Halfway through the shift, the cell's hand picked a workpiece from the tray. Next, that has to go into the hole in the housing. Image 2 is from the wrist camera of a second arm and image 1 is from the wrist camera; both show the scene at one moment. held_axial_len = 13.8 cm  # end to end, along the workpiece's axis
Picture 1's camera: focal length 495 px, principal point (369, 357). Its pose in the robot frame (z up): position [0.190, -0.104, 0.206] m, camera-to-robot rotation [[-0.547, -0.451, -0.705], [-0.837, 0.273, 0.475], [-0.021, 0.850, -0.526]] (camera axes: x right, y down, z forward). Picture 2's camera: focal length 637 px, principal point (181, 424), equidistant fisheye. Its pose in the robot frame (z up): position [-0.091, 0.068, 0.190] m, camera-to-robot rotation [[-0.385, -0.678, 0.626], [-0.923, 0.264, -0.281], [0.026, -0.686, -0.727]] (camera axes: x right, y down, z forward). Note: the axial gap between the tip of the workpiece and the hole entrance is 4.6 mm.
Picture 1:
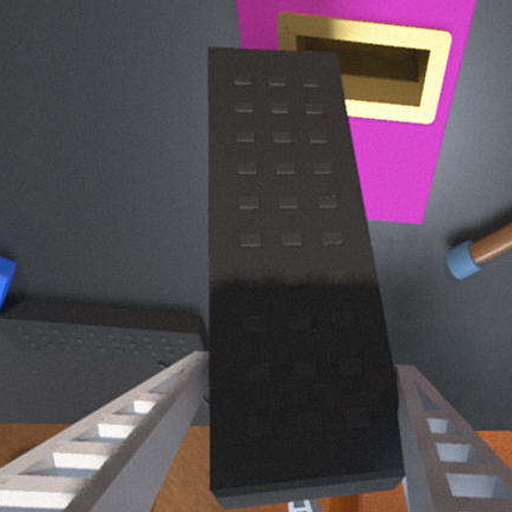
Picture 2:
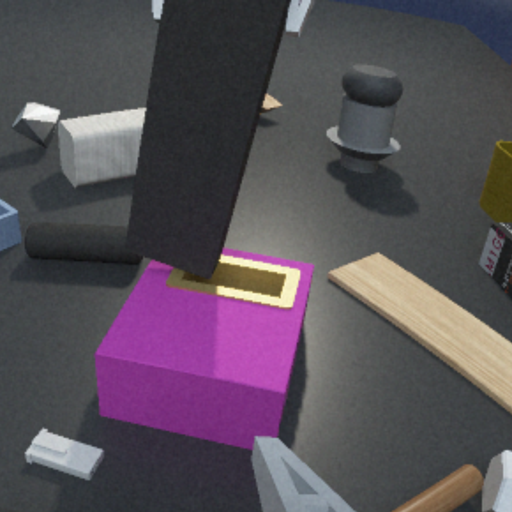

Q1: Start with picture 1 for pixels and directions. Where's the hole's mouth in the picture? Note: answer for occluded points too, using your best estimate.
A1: (361, 73)
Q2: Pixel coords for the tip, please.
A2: (274, 71)
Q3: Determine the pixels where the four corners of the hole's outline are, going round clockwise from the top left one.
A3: (295, 34), (431, 49), (420, 107), (297, 95)
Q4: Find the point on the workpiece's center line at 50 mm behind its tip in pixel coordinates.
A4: (284, 183)
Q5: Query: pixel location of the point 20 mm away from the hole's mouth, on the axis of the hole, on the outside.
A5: (359, 107)
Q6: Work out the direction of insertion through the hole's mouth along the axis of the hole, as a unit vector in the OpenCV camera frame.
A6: [0.02, -0.85, 0.53]
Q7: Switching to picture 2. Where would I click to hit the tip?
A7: (172, 256)
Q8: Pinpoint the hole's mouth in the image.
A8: (235, 276)
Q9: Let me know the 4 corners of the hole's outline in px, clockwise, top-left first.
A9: (192, 256), (287, 274), (280, 298), (181, 279)
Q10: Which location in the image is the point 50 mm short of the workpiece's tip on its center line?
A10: (192, 162)
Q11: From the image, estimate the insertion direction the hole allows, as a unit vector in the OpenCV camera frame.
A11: [-0.03, 0.69, 0.73]
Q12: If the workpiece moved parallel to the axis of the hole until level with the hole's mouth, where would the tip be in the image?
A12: (172, 265)
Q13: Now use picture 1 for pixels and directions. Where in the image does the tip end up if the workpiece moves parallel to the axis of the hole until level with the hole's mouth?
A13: (276, 63)
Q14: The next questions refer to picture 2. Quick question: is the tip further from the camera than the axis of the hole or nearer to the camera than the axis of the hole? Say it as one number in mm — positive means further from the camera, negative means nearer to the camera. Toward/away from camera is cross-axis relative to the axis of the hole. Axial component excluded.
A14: +6.4
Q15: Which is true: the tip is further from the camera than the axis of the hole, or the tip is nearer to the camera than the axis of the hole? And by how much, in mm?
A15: Further, 6.4 mm
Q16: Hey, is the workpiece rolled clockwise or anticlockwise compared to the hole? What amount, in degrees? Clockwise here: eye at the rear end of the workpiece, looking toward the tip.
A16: Clockwise, 2°
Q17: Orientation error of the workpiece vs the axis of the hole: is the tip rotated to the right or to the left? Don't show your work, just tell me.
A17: Left
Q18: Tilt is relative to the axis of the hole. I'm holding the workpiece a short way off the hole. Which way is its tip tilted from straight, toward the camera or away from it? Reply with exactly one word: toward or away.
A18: away
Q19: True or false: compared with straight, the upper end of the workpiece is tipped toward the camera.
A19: True
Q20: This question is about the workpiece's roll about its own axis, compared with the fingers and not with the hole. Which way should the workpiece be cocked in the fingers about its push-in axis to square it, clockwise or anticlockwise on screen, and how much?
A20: anticlockwise, 3°
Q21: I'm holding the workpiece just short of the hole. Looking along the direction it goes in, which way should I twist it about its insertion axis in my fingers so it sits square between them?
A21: Counterclockwise
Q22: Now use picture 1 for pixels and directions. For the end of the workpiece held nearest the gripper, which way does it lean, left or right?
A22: right
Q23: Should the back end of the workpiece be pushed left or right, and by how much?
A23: Left, 10°
